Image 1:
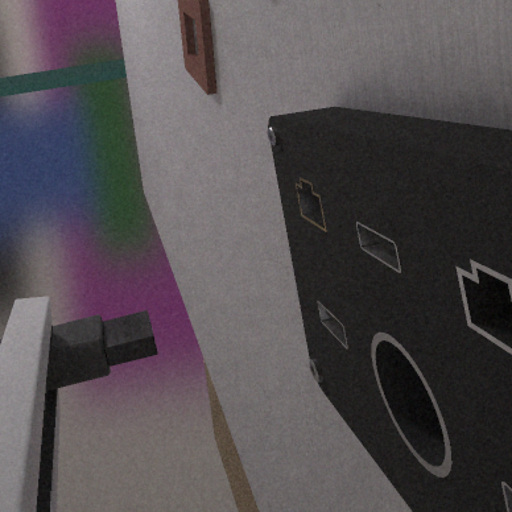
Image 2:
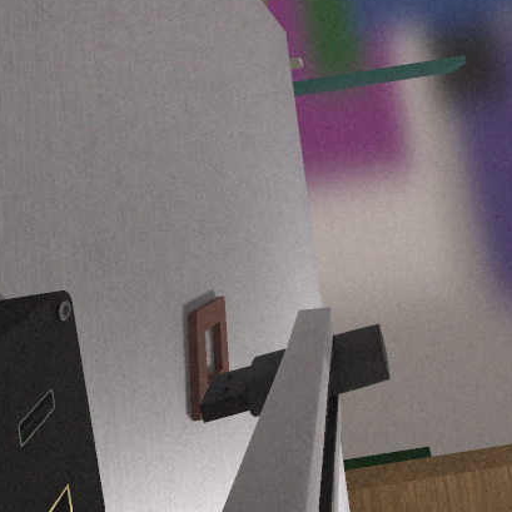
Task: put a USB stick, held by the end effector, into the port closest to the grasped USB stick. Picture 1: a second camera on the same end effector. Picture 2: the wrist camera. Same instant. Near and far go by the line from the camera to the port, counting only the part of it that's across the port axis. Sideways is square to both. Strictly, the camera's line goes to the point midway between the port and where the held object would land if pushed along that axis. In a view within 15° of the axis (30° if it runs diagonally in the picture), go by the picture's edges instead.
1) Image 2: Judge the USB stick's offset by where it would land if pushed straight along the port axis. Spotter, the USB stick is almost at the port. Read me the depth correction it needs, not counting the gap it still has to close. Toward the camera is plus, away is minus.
+3.4 mm
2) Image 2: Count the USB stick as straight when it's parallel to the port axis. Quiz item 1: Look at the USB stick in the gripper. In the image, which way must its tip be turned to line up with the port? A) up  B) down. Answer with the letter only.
A
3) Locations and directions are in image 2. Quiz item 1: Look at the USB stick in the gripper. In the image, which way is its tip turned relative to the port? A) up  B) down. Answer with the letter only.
B
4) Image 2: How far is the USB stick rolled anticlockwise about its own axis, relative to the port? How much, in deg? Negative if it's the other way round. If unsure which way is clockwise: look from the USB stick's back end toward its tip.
-2
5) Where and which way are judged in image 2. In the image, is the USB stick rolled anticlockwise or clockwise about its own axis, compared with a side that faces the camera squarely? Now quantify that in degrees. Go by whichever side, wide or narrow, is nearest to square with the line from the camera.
29 deg anticlockwise
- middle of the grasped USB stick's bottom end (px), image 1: (152, 331)
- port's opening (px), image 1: (332, 323)
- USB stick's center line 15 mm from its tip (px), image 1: (93, 346)
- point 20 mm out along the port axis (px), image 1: (249, 335)
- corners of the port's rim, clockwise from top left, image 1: (318, 301), (343, 326), (347, 347), (321, 321)
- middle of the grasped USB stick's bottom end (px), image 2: (208, 398)
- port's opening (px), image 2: (37, 416)
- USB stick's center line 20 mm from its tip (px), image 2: (283, 377)
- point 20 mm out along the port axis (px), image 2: (115, 403)
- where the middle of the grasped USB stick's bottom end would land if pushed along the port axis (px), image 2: (44, 424)
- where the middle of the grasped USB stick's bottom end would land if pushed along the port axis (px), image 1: (325, 305)
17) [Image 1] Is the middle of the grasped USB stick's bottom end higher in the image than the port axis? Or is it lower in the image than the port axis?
higher
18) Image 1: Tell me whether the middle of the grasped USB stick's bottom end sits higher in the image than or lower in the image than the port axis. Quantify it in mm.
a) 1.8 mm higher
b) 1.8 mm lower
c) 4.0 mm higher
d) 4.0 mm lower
c
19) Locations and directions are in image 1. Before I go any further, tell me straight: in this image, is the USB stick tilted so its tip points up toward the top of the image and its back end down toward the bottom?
Yes
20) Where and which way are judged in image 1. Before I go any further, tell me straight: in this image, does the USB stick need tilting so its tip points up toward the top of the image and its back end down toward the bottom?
No
